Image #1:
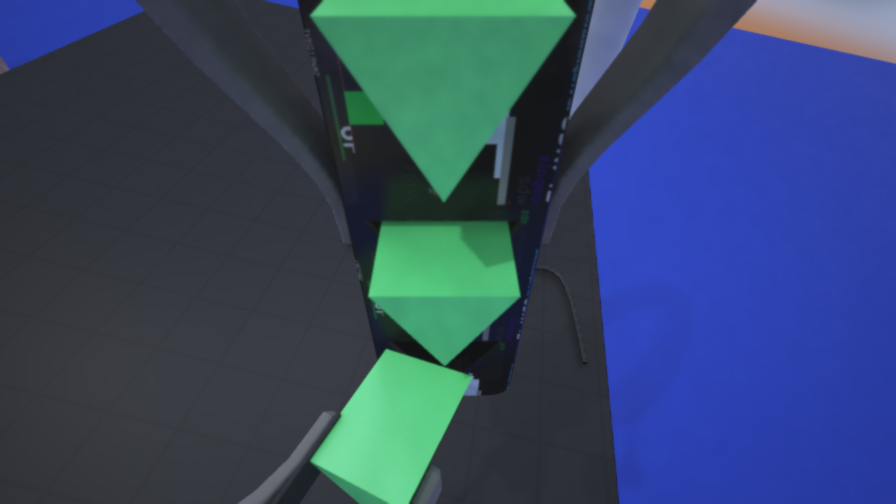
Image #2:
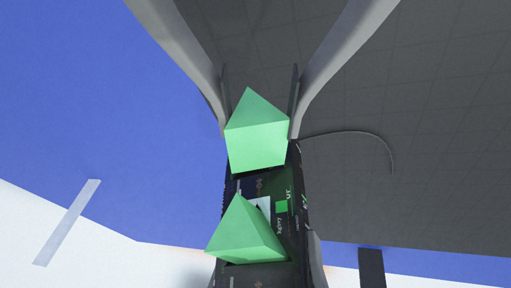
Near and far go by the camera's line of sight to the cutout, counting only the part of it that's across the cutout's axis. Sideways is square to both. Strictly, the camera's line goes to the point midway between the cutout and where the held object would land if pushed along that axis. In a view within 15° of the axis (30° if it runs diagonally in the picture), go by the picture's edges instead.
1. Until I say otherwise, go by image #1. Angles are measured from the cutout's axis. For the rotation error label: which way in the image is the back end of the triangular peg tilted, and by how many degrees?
Left, 26.7°
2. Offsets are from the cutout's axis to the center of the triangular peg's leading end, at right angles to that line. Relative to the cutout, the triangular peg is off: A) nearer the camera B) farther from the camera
A
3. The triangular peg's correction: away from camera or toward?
Away from the camera.
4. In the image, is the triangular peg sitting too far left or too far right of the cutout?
Left
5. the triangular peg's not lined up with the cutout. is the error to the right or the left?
to the left
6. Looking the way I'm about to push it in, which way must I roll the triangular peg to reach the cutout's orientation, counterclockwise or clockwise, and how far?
Clockwise, 12.6°.
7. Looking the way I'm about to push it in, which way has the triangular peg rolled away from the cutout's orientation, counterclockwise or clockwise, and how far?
Counterclockwise, 12.6°.
